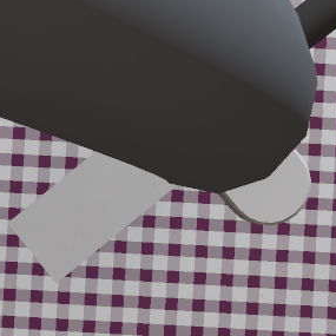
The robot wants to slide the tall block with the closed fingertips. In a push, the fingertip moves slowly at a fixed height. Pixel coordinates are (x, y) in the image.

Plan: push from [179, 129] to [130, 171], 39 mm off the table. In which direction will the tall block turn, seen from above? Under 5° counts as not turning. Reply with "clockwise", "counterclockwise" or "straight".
straight
